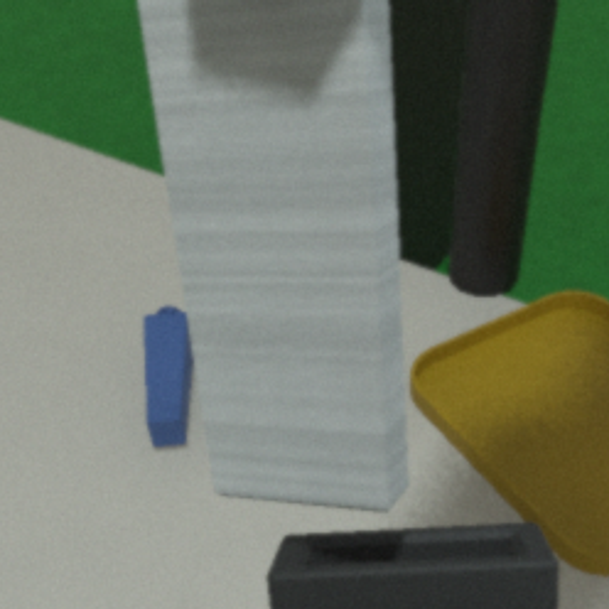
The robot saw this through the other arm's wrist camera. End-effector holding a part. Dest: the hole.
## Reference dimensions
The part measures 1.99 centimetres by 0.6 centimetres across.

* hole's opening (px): [409, 546]
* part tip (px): [311, 494]
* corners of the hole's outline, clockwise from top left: [310, 540], [510, 530], [519, 553], [303, 563]
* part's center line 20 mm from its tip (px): [291, 302]
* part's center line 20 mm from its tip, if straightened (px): [295, 297]
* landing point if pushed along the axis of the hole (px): [315, 552]
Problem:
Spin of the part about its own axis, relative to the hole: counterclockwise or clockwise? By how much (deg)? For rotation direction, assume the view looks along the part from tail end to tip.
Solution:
20° clockwise
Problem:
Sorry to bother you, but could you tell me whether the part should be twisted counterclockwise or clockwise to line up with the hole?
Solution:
Counterclockwise
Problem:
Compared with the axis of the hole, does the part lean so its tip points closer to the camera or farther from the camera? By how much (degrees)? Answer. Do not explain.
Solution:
10° farther
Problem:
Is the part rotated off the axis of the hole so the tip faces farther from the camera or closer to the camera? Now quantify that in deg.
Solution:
10° farther
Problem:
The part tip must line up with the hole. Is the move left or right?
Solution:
right
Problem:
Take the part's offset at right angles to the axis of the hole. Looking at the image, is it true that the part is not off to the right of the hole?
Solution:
Yes
